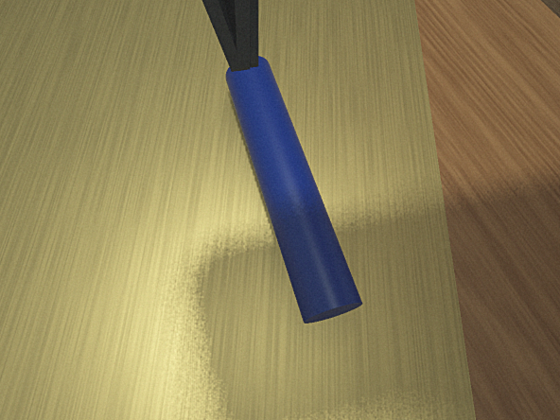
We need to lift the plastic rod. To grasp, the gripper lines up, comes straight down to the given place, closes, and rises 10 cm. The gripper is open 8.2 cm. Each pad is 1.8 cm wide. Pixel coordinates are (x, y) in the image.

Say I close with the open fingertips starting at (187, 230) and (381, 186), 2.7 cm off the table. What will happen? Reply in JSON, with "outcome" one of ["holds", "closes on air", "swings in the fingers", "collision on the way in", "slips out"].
{"outcome": "closes on air"}
